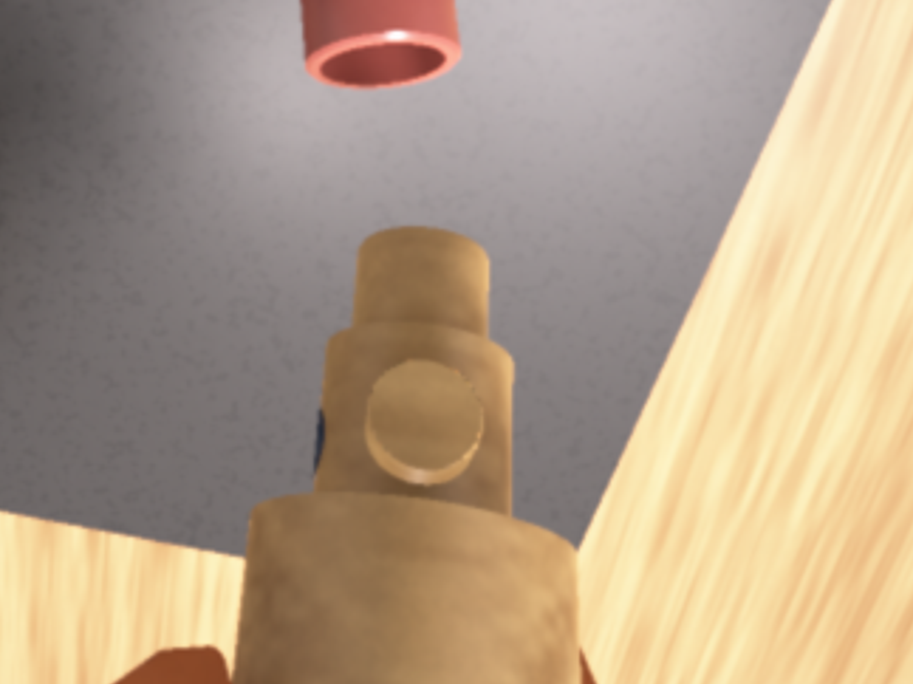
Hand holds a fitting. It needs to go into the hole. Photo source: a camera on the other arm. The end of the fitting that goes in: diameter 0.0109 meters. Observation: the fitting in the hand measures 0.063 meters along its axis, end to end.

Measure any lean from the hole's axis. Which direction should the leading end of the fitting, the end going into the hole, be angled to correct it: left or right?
left
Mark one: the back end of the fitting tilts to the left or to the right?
left
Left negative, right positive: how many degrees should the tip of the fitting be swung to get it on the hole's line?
-8°
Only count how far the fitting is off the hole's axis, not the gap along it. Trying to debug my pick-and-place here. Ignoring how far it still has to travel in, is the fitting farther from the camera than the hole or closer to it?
Farther
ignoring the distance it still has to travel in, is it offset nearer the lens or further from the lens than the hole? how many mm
further from the lens, 1.6 mm
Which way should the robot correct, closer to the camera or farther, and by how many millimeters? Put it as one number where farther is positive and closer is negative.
-1.6 mm
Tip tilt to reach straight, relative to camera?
14° toward the camera.
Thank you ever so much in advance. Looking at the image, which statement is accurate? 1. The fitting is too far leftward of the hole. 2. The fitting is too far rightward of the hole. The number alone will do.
2
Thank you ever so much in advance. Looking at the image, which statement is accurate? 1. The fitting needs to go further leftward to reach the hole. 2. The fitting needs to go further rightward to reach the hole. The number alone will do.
1
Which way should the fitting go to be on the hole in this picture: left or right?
left
